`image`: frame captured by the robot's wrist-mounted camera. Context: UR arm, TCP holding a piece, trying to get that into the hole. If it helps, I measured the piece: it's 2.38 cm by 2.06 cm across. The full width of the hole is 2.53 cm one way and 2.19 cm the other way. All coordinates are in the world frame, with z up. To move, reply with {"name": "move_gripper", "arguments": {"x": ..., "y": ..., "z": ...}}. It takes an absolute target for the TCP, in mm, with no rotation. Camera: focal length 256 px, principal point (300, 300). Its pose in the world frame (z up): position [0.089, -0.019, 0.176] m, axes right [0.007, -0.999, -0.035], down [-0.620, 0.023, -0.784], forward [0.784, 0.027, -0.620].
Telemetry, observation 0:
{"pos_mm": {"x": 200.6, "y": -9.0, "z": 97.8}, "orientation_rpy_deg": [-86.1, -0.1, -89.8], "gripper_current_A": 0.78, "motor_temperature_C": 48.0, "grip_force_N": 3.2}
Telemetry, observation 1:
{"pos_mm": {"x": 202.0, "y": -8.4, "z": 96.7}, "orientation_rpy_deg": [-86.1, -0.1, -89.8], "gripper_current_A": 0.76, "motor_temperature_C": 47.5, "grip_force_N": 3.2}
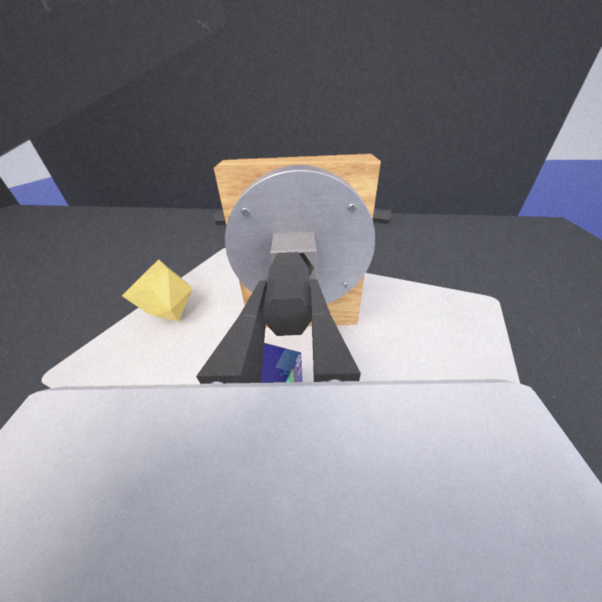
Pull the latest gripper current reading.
0.76 A
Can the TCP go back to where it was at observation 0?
{"name": "move_gripper", "arguments": {"x": 200.6, "y": -9.0, "z": 97.8}}
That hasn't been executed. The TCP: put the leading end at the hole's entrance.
{"name": "move_gripper", "arguments": {"x": 205.0, "y": -11.8, "z": 94.0}}
